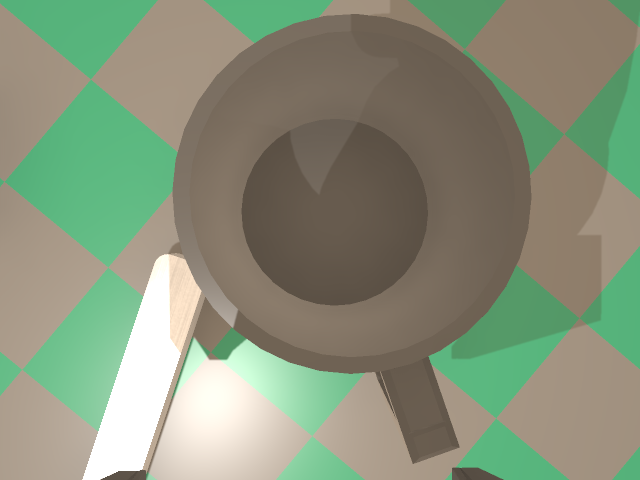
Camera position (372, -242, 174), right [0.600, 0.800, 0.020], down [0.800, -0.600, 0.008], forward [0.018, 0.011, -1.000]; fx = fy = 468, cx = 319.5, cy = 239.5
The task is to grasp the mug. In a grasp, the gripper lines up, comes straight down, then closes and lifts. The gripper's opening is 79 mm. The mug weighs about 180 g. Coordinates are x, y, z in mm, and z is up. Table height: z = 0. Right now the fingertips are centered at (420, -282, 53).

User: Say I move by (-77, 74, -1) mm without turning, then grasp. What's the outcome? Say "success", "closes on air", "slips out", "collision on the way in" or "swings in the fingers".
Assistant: slips out
